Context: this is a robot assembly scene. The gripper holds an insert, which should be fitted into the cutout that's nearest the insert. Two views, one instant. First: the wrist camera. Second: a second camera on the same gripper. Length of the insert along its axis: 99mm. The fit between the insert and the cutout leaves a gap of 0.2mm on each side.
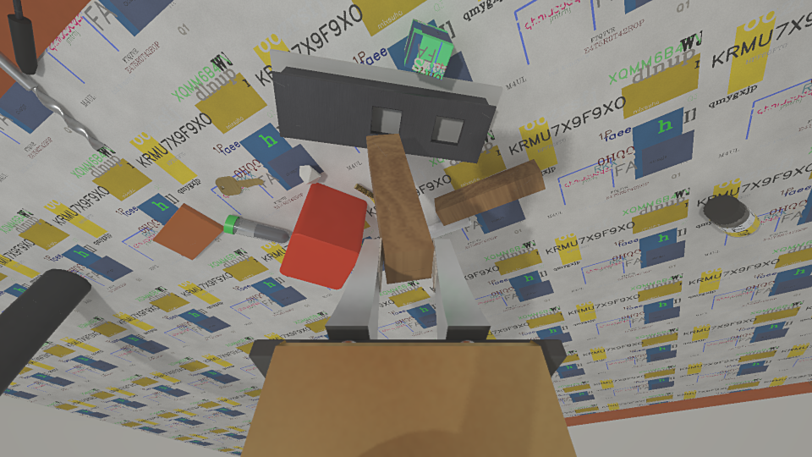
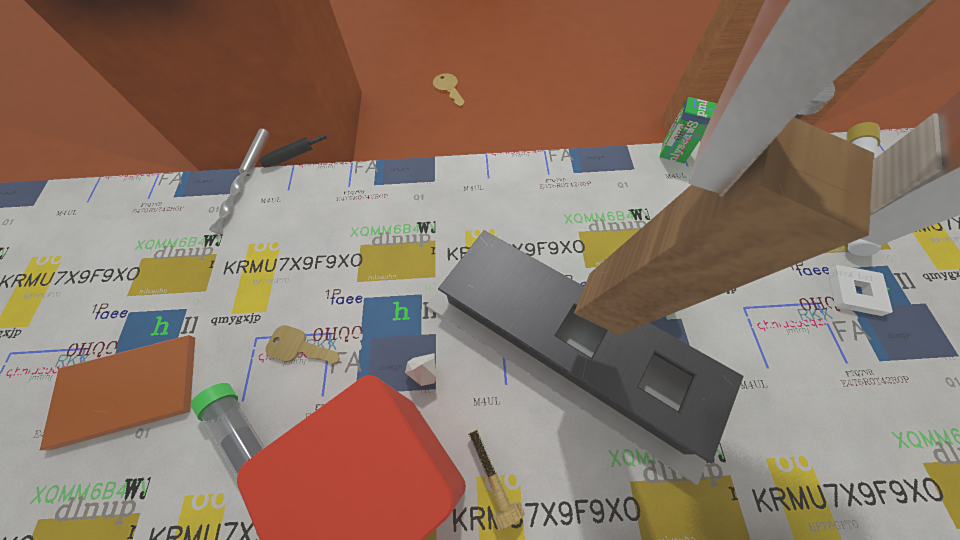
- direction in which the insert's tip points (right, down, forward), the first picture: [-0.17, -0.70, 0.70]
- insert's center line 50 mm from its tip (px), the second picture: (670,261)
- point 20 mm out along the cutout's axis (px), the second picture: (592,317)
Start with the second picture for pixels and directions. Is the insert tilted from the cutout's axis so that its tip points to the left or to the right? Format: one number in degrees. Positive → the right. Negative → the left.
-7.8
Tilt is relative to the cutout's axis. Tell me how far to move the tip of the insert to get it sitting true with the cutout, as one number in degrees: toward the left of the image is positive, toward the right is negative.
-7.8°
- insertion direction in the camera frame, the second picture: [0.02, 0.44, 0.90]
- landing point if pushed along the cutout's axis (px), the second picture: (583,330)
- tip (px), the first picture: (383,149)
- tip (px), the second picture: (603,303)
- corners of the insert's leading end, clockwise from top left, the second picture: (589,273), (632,293), (618,335), (573,313)
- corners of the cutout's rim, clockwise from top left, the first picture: (372,106), (402,111), (398,137), (370,134)
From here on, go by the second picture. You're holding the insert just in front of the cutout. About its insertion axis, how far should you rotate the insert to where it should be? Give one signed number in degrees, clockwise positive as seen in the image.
+8.7°
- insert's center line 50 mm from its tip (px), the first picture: (394,197)
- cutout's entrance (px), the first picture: (386,122)
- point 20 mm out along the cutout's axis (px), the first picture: (384,135)
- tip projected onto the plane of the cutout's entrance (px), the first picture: (386,123)
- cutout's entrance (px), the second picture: (582,330)
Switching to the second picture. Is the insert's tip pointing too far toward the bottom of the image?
No
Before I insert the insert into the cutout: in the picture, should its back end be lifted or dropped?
Lifted
